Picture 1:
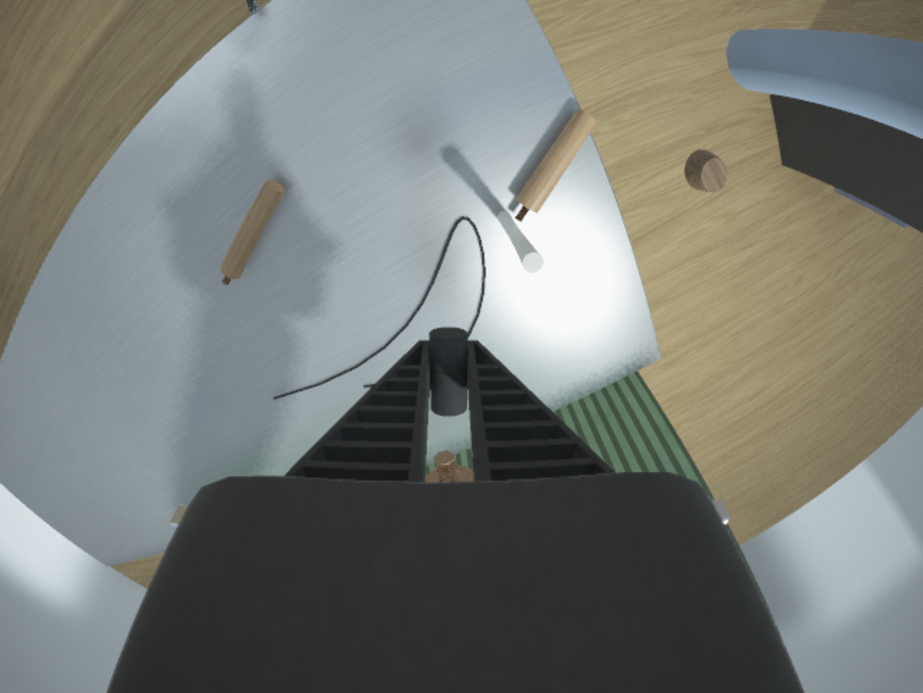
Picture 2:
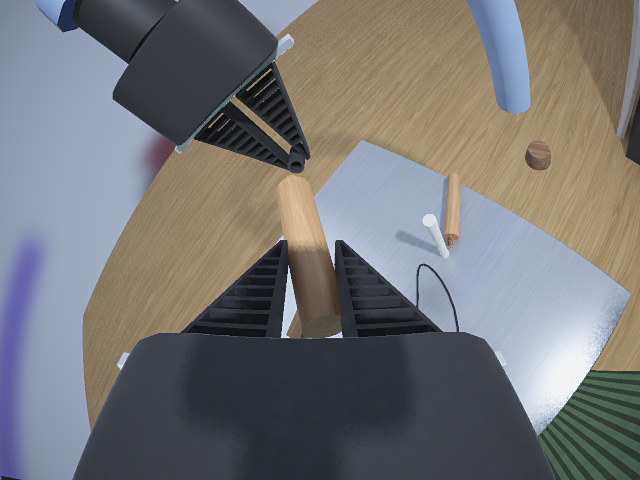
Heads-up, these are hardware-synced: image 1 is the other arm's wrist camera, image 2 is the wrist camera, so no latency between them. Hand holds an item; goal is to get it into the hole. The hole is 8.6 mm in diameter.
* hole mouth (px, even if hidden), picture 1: (448, 407)
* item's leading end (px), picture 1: (444, 456)
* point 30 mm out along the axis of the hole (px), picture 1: (449, 475)
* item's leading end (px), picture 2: (290, 179)
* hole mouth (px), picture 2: (296, 166)
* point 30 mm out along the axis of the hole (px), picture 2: (294, 187)
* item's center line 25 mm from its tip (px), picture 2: (295, 200)
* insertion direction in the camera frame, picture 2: [-0.02, -0.68, 0.73]
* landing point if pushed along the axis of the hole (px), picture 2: (292, 166)
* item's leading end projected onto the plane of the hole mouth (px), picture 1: (443, 410)

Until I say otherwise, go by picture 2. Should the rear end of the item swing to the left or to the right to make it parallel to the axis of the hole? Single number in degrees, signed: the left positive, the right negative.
+10.2

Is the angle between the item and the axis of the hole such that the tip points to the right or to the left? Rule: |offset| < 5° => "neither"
left

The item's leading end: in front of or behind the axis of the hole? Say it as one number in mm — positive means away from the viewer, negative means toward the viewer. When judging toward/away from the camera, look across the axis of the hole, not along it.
0

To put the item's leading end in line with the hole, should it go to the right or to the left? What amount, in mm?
right, 3 mm

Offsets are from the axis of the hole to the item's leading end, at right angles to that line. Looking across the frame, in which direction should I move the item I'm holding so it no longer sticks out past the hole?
To the right.

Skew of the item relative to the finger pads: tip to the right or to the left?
left

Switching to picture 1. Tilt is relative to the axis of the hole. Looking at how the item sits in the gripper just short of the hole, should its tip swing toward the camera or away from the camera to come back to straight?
Its tip should swing 6.9° away from the camera.

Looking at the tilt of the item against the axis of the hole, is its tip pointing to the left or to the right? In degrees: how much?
left, 7.6°

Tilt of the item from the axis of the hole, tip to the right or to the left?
left
